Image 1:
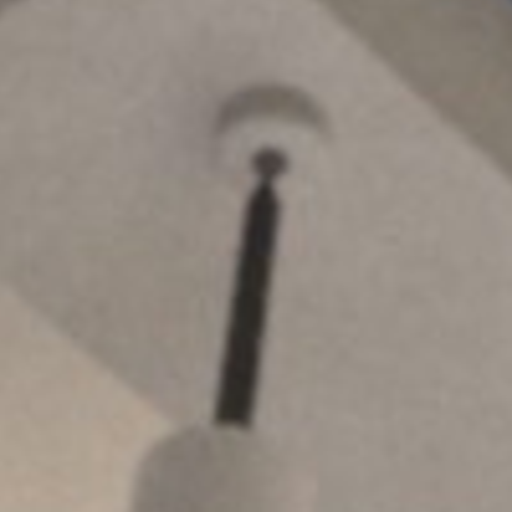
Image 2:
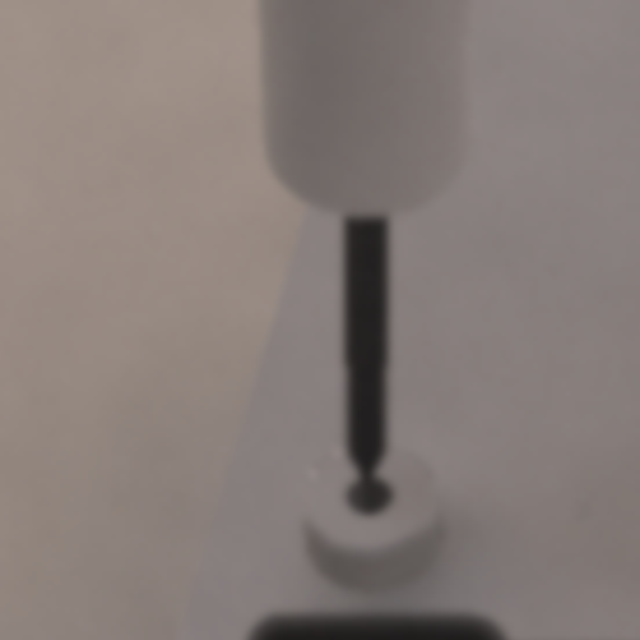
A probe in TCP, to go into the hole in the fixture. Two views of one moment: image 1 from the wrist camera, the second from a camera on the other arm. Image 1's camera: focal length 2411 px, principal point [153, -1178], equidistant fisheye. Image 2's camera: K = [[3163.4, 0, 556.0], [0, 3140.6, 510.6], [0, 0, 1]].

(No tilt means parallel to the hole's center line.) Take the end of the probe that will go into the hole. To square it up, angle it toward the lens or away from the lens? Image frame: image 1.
Away from the lens

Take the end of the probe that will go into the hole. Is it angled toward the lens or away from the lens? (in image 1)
Toward the lens

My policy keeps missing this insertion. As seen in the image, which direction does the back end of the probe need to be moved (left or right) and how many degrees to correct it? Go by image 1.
Right, 2 degrees

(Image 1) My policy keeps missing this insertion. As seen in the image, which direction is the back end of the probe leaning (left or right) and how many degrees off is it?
Left, 2 degrees
